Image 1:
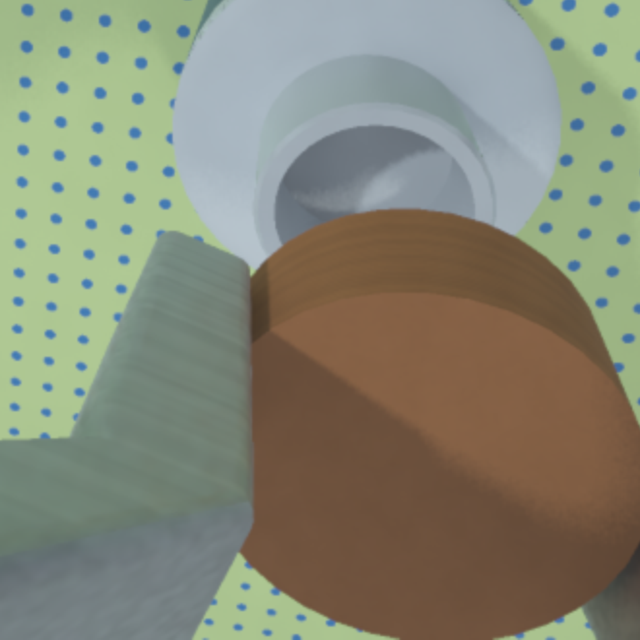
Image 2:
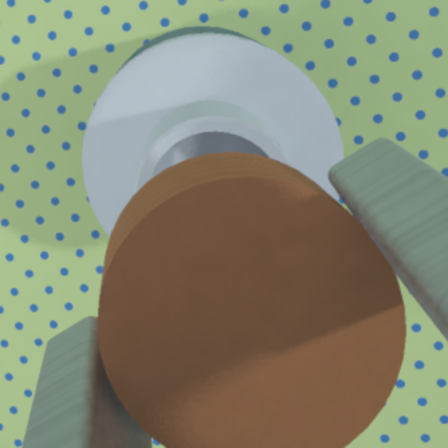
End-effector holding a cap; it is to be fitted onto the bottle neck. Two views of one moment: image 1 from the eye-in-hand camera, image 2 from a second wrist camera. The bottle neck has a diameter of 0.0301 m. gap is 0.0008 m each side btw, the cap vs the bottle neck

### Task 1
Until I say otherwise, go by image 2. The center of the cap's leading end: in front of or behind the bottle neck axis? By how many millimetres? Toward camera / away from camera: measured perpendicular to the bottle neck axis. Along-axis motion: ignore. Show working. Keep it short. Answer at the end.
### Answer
Image 2: leading end at (230, 277), bottle neck at (215, 197)
Image 1: leading end at (407, 372), bottle neck at (373, 214)
Let g be the gap along the axis, d the offset away from image 2's camera, and s the offset to the right in image 2
s ≈ -0.1 mm
In image 2 it looks 10.6 mm out along the axis: 0.33 g + 0.94 d = 10.6
In image 1 it looks 14.6 mm out along the axis: 0.52 g - 0.45 d - 0.73 s = 14.6
Solving: g = 28.9 mm, d = 1.1 mm
Final answer: Behind, 1.1 mm
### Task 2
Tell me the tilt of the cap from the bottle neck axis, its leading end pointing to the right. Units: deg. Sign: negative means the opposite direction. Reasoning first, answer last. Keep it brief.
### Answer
Leading end at (230, 277)
10 mm back along its center line: (244, 314)
If it were straight, that would be at (238, 318)
The difference has a component of 6.5 px to the right
At about 8.63 px/mm, that's 6.5 / 8.63 = 0.8 mm
Its tail end leans asin(0.8 / 10) = 5° that way, so its leading end points to the left
Final answer: -5
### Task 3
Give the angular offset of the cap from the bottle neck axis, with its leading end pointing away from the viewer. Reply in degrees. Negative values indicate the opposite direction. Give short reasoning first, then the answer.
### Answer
If it were straight, the cap would be seen about 26° from end-on
It's seen about 25° from end-on
Its tail end leans 26 - 25 = 1° toward the viewer, so its leading end points away from the viewer
Final answer: +1
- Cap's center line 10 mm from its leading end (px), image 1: (412, 453)
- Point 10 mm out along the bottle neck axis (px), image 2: (219, 217)
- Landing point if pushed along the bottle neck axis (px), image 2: (216, 202)
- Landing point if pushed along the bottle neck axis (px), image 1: (379, 210)
